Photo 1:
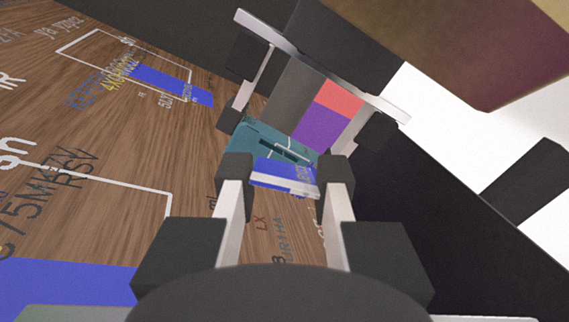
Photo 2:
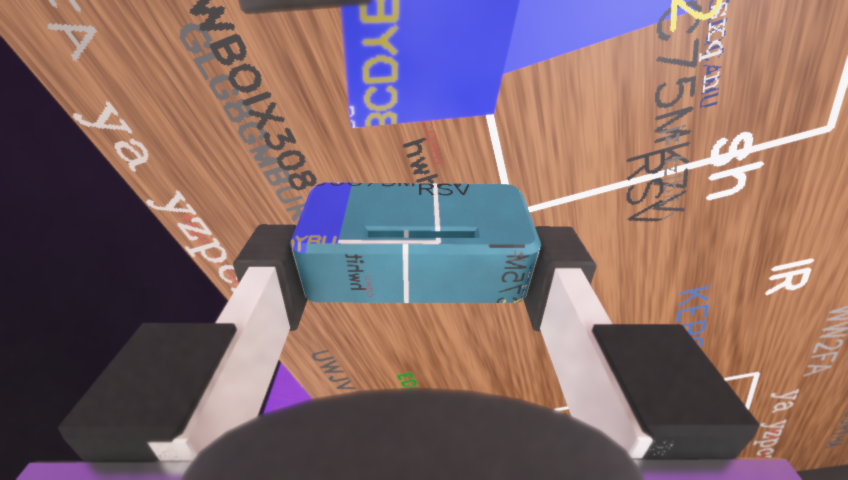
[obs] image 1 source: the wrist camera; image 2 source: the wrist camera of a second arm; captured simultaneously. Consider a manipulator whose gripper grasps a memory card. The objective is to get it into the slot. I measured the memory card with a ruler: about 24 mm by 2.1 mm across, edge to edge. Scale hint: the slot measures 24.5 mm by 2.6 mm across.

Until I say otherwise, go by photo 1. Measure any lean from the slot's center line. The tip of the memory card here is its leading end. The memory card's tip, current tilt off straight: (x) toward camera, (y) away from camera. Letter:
y

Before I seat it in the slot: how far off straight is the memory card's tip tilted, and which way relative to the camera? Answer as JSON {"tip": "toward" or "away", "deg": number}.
{"tip": "away", "deg": 8}

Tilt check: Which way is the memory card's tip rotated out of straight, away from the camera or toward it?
The tip is rotated 8° away from the camera.

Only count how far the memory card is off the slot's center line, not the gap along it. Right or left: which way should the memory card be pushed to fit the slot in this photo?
It should be pushed to the left.

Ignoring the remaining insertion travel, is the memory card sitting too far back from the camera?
No.

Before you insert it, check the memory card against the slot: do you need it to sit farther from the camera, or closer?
Farther

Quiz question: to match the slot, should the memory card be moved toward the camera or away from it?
Away from it

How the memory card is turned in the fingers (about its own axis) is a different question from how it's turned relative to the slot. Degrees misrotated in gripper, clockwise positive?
+12°

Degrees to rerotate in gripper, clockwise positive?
-12°

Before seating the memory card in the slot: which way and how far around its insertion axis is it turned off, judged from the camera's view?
counterclockwise 16°
